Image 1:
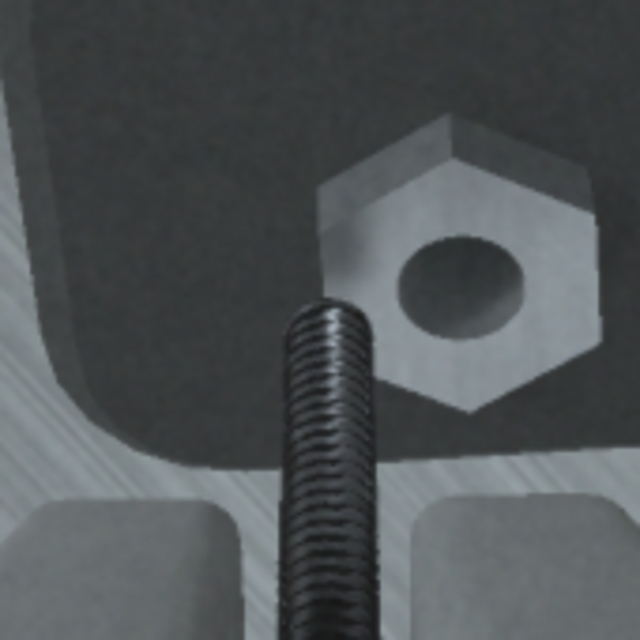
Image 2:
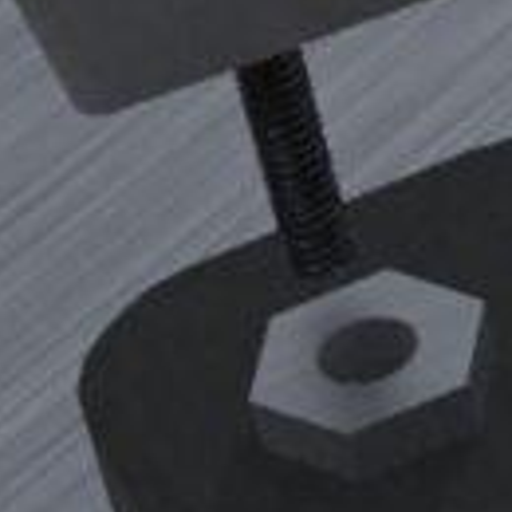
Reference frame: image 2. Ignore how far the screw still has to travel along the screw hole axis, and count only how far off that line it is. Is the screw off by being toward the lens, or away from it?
Away from the lens, 4.3 mm.
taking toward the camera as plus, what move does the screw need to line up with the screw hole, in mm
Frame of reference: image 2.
+4.3 mm
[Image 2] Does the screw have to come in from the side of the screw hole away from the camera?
Yes
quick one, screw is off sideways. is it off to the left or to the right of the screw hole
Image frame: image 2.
to the left
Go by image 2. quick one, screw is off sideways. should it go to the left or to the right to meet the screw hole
to the right
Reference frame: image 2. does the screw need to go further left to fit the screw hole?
no
